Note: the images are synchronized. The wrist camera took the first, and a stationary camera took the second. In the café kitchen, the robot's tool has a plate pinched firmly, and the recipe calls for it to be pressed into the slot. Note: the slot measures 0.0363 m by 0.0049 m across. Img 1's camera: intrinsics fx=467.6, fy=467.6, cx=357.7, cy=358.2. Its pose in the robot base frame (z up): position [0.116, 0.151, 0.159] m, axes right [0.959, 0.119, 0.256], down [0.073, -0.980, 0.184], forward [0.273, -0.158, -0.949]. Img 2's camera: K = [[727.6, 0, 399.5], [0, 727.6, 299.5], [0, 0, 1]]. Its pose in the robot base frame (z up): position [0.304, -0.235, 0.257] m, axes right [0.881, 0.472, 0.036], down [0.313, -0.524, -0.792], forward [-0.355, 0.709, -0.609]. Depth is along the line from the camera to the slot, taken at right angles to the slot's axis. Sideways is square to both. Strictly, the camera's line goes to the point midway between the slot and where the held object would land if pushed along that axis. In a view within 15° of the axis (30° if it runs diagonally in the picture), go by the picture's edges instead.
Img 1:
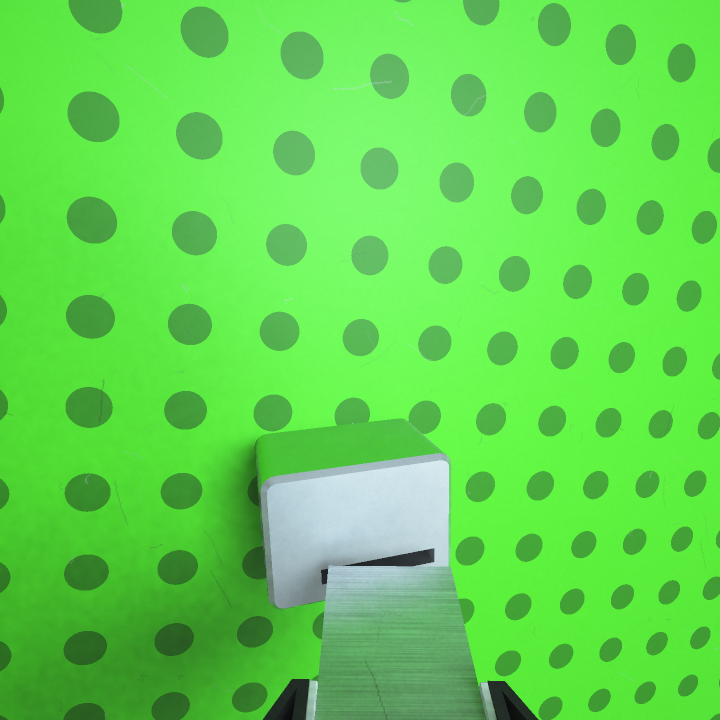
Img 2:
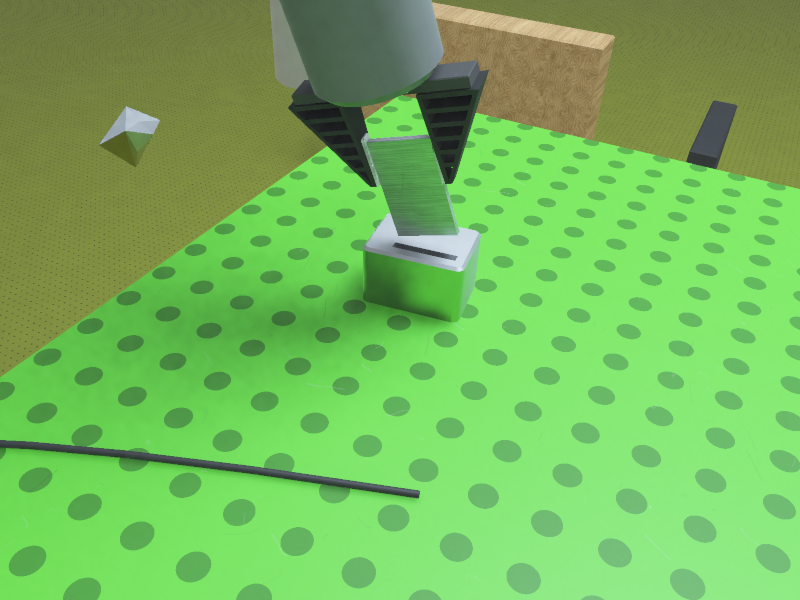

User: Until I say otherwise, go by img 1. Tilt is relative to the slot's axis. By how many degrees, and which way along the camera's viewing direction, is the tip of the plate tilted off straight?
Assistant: 2° toward the camera
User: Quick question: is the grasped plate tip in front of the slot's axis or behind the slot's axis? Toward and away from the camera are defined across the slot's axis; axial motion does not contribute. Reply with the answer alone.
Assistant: in front
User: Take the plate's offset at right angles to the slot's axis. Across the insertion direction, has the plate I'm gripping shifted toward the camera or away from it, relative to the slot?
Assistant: It has shifted toward the camera.
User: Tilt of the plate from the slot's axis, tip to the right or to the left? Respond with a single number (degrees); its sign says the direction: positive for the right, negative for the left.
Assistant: +18
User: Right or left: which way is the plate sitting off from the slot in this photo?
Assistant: right
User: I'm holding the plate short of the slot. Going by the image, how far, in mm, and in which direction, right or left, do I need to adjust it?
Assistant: 1.9 mm, left
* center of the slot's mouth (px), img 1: [379, 565]
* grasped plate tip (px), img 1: [389, 570]
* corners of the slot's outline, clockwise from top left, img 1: [321, 569], [434, 548], [434, 562], [321, 584]
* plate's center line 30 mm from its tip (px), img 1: [396, 672]
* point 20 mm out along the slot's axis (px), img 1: [402, 611]
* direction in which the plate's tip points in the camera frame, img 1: [0.01, -0.34, 0.94]
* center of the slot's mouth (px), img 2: [424, 251]
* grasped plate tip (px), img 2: [428, 233]
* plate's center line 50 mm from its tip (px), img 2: [404, 155]
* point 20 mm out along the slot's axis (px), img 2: [426, 219]
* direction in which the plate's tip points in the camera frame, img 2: [0.27, 0.73, 0.63]
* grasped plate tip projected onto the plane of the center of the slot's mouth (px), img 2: [427, 247]
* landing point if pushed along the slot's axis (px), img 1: [380, 552]
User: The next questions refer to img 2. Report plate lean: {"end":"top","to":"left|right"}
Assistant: {"end":"top","to":"left"}
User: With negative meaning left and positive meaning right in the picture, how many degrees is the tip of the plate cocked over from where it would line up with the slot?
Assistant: 17°
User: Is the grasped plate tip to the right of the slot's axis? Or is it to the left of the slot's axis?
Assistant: right
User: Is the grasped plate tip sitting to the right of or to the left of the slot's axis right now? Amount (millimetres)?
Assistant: right, 1.4 mm
